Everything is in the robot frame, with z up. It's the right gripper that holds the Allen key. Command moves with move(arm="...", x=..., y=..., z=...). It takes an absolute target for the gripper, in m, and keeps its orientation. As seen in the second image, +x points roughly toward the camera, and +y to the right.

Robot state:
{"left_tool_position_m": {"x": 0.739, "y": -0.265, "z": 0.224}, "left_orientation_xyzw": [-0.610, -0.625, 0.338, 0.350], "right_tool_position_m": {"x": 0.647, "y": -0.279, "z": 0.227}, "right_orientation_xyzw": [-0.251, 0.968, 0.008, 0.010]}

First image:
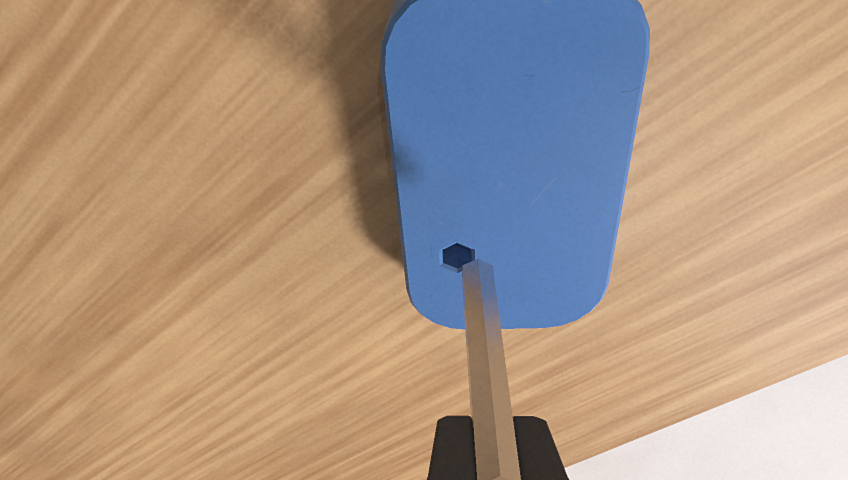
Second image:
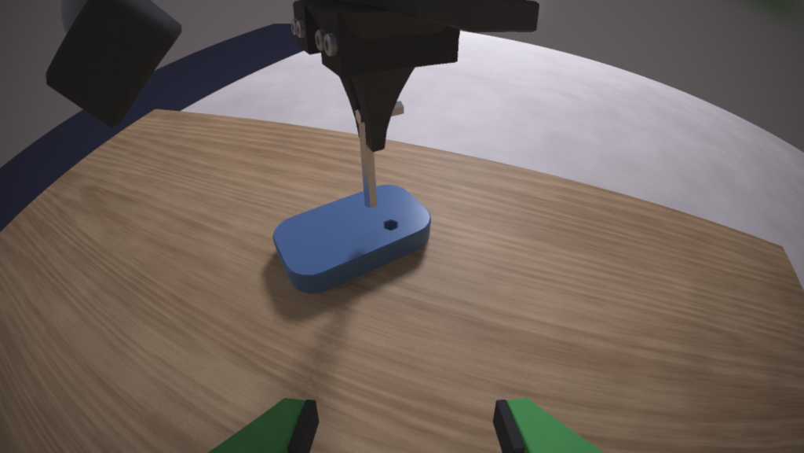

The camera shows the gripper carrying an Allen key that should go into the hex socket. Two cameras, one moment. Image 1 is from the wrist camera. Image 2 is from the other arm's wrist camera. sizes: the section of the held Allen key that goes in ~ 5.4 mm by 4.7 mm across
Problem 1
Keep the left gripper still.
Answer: move(arm="left", x=0.739, y=-0.265, z=0.224)
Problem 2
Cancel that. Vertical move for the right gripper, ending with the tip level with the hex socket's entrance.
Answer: move(arm="right", x=0.647, y=-0.279, z=0.215)
